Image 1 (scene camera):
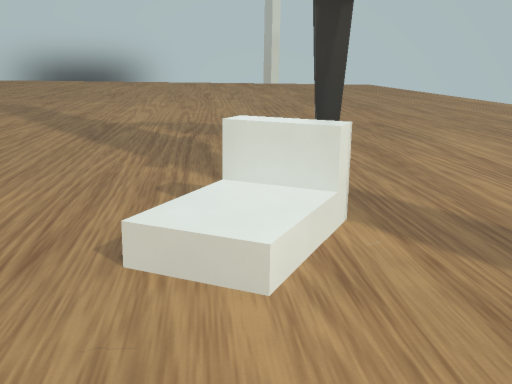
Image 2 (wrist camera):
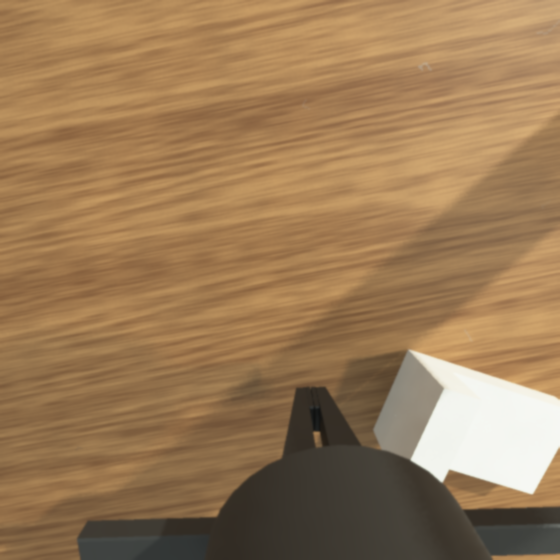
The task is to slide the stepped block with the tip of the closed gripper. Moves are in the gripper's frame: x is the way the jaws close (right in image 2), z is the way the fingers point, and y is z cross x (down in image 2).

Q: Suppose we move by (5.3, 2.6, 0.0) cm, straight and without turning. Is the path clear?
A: No
